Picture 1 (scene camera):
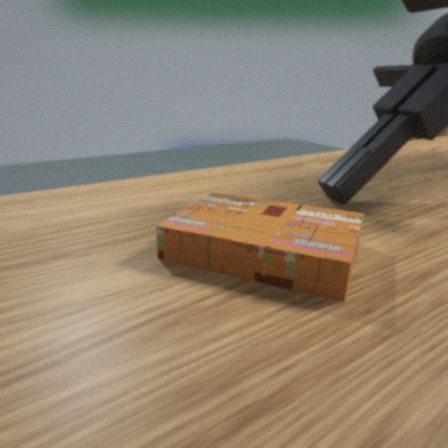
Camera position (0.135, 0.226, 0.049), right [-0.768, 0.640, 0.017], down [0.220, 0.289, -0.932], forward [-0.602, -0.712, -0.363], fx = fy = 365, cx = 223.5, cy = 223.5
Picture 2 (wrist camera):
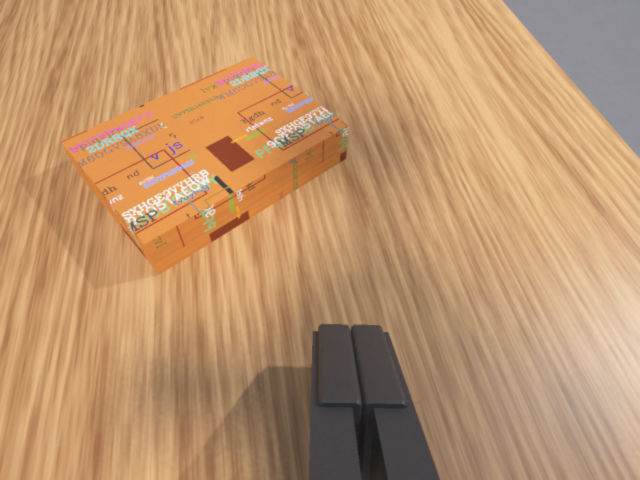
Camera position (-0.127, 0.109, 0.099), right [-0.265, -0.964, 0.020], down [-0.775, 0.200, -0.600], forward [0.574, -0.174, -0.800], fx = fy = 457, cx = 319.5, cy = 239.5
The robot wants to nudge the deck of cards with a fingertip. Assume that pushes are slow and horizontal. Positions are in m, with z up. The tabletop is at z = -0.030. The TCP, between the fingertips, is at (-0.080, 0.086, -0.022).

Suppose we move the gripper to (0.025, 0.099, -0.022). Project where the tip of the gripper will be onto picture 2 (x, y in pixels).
(239, 124)

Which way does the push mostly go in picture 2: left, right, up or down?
up

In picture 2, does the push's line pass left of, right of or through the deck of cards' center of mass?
Right of it

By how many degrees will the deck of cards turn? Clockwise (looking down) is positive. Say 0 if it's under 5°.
-26

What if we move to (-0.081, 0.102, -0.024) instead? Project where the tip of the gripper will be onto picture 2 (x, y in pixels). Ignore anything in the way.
(291, 375)

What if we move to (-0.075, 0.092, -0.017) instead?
(322, 334)
